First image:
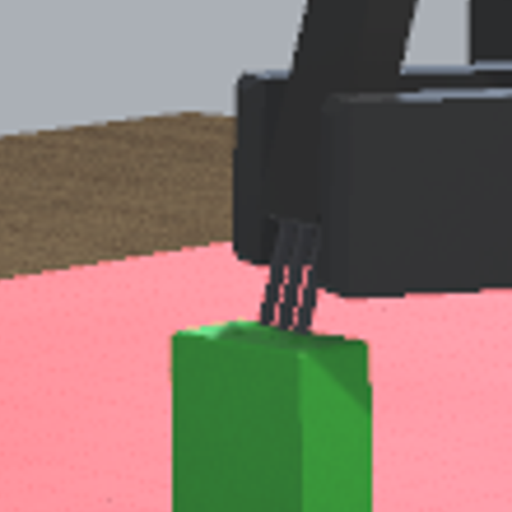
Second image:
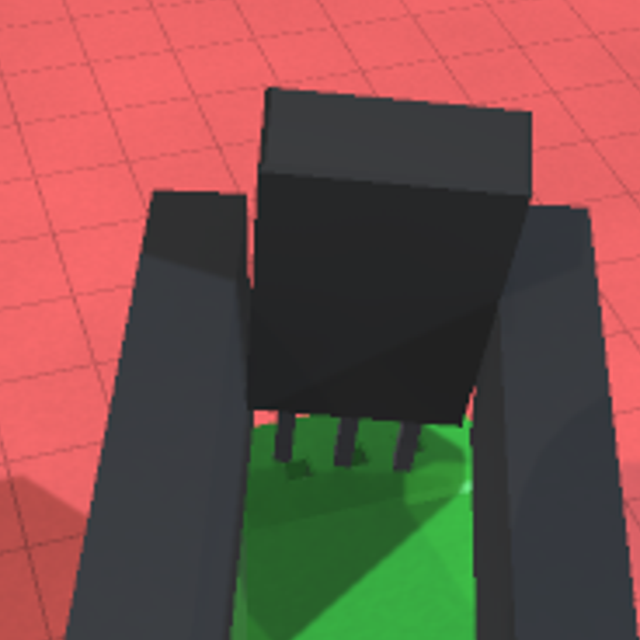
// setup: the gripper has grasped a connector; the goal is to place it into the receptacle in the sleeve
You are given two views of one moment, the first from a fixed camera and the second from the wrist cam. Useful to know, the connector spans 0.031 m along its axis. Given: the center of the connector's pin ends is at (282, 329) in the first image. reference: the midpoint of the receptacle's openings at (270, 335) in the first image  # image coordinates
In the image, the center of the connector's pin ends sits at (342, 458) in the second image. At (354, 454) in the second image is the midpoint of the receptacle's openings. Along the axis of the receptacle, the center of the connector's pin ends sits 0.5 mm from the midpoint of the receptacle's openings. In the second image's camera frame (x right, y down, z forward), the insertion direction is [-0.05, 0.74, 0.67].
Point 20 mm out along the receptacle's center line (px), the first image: (268, 101)
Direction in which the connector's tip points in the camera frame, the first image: [-0.24, 0.97, 0.07]
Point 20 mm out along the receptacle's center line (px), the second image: (370, 183)
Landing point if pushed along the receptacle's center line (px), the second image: (342, 464)
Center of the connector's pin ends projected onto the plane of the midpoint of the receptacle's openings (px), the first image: (282, 335)
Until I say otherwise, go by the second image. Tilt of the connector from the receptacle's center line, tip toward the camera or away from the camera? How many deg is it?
17° away
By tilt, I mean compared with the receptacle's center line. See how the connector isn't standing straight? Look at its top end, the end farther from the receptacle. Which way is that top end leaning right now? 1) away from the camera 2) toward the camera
2
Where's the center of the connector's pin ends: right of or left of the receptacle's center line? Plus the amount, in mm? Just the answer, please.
0.7 mm left
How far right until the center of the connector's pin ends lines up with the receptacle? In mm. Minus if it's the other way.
0.7
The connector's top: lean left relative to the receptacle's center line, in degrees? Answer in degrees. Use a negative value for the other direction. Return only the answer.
-3
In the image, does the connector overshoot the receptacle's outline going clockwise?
Yes.
